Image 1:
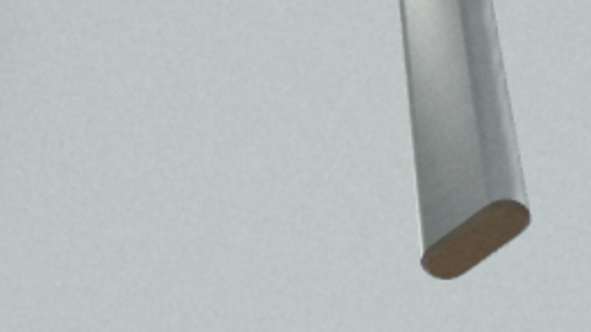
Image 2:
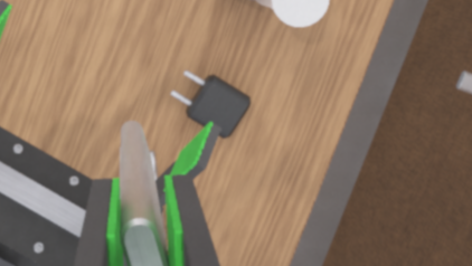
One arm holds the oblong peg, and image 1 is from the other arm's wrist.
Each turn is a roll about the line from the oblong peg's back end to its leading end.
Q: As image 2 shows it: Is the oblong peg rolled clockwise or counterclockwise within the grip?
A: Counterclockwise
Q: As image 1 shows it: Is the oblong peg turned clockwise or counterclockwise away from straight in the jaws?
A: Clockwise
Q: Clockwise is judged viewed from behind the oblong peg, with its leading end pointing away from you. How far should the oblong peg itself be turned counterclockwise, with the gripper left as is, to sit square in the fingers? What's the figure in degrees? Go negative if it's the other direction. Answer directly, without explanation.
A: -14
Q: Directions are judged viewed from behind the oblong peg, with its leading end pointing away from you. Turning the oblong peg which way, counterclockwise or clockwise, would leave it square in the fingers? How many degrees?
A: 14° clockwise
